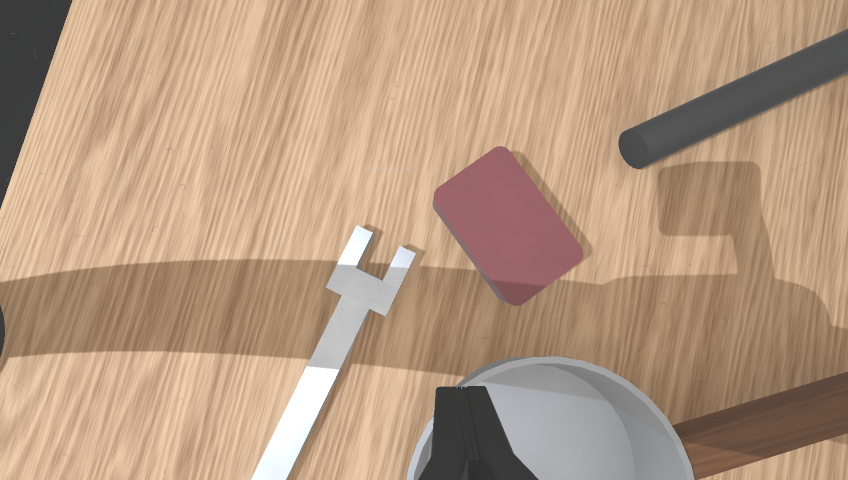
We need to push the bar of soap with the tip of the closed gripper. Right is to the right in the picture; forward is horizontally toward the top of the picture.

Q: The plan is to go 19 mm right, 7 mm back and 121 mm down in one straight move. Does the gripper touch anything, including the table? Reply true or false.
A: true
